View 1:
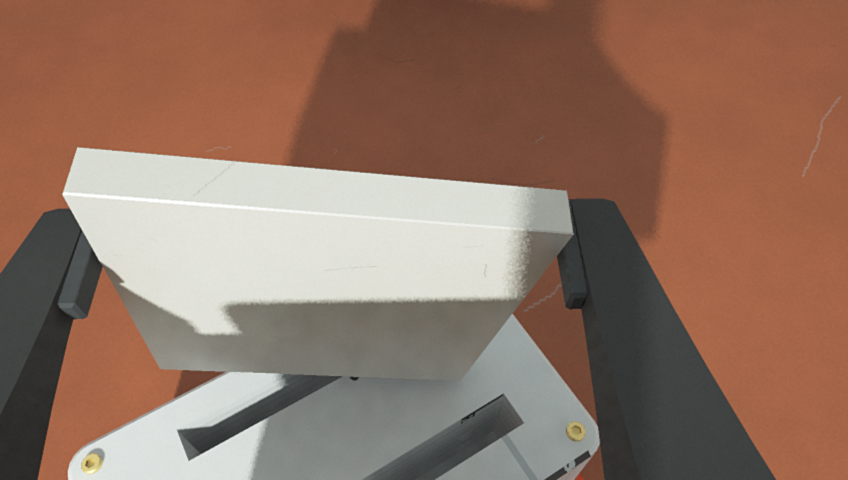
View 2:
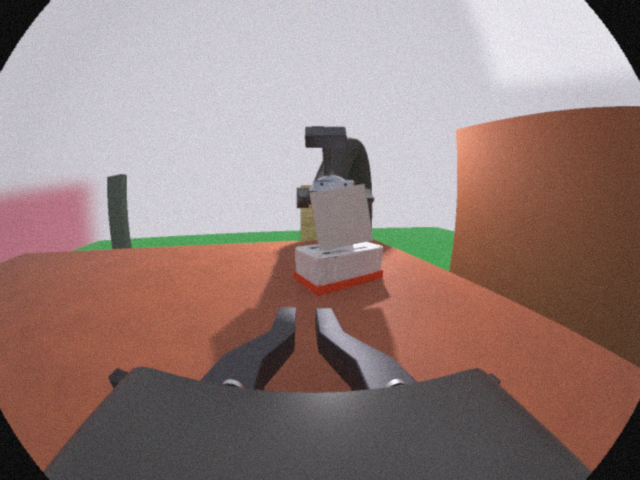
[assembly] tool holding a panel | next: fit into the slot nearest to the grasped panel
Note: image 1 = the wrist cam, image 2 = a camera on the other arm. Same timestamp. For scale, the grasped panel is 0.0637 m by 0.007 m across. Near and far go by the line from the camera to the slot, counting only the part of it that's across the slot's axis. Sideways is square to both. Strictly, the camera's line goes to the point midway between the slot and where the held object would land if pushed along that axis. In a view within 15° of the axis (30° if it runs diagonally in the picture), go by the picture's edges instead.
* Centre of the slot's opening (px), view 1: (320, 370)
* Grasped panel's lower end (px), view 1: (316, 359)
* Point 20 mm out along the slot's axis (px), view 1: (307, 331)
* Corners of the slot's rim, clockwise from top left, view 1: (176, 429), (433, 292), (450, 317), (188, 461)
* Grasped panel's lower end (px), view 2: (346, 245)
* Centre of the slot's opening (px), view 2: (346, 250)
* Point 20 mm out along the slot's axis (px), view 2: (346, 233)
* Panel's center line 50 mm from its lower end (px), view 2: (339, 202)
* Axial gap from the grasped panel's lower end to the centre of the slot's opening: 6 mm
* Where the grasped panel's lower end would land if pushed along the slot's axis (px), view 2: (346, 250)
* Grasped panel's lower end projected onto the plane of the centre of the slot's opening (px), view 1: (320, 370)
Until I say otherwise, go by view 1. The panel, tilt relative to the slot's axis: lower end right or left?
Left
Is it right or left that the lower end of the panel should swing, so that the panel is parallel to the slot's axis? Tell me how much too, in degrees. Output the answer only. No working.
Right, 8°
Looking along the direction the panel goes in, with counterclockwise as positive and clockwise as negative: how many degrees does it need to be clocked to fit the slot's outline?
30°
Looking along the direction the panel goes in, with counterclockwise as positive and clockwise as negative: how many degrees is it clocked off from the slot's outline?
-30°
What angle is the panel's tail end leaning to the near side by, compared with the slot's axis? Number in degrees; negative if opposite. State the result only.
8
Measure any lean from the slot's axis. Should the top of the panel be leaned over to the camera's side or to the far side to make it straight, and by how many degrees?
To the far side, 8 degrees.
